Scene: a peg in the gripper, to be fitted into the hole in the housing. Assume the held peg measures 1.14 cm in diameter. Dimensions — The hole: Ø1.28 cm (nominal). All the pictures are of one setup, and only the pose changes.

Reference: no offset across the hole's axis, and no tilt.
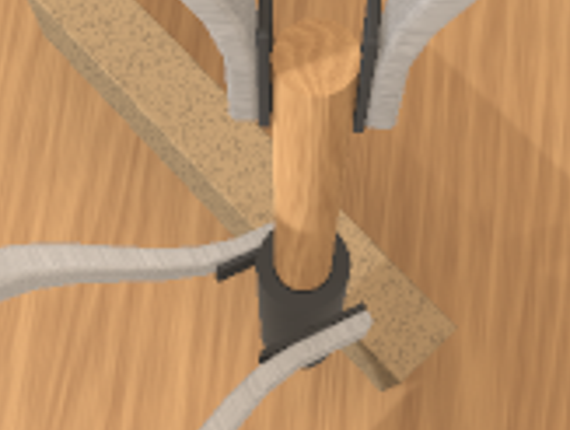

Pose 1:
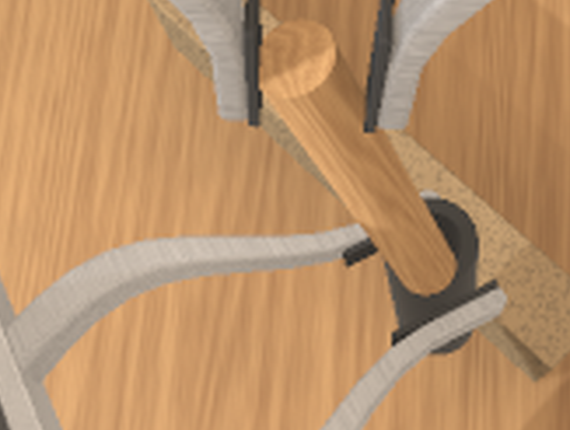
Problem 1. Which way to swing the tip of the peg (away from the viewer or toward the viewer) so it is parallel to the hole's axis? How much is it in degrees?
1.1° away
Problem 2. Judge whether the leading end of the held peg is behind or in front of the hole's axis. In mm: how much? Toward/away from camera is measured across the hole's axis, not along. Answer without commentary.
6.0 mm in front
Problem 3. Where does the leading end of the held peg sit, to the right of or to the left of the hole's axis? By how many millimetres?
1.0 mm left
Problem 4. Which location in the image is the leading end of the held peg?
(426, 267)
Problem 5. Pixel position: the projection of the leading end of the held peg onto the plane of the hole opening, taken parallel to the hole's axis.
(427, 270)
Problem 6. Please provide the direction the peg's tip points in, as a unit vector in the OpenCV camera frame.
[0.38, 0.38, 0.84]
